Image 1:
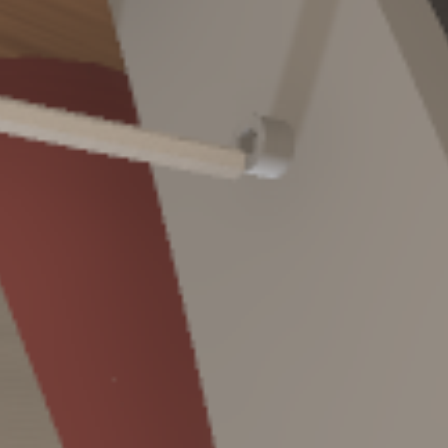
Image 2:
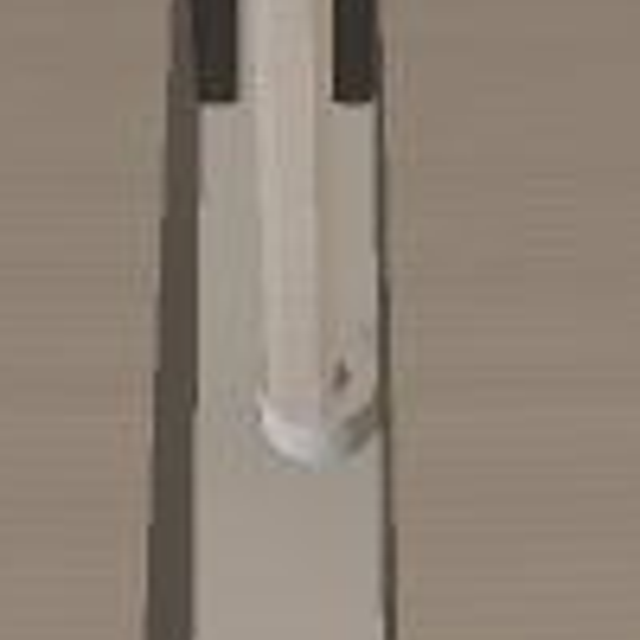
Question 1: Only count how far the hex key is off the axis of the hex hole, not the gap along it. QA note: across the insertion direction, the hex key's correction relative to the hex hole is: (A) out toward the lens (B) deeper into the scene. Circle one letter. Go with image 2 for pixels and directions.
B
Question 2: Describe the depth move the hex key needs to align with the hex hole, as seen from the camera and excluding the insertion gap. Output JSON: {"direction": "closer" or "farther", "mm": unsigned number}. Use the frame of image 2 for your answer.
{"direction": "farther", "mm": 2.3}
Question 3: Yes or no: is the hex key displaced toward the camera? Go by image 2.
Yes
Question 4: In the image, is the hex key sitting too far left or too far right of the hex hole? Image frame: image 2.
Left
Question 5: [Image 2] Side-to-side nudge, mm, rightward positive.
0.8 mm
